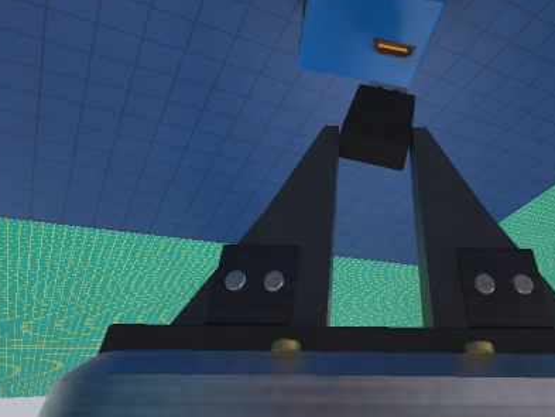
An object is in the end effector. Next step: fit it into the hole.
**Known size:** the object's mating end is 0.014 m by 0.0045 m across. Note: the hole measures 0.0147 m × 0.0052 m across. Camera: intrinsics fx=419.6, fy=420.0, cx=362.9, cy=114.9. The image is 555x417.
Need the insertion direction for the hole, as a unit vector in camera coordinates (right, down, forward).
[0.00, -0.72, 0.69]
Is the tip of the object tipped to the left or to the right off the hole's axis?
right
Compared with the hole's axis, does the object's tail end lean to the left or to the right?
left
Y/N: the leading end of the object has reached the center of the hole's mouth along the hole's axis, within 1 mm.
no
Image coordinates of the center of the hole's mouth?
x=393, y=49
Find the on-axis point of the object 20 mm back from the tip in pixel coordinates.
x=381, y=114
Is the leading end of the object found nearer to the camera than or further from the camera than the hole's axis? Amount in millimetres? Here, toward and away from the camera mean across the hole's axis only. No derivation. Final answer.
8.2 mm further
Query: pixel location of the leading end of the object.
x=388, y=89
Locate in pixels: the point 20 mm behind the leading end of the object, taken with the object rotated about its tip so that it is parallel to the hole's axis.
x=390, y=129
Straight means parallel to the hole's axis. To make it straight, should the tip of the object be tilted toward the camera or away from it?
The tip should be tilted 19° toward the camera.
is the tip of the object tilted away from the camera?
yes
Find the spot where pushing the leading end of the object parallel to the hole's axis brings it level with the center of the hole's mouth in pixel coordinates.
x=387, y=66
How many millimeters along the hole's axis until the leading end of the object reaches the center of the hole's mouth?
13.1 mm
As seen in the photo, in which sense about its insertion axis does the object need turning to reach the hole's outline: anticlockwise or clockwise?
clockwise
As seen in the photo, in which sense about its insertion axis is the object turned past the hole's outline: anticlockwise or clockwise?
anticlockwise
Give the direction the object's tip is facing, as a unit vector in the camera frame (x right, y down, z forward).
[0.16, -0.46, 0.87]
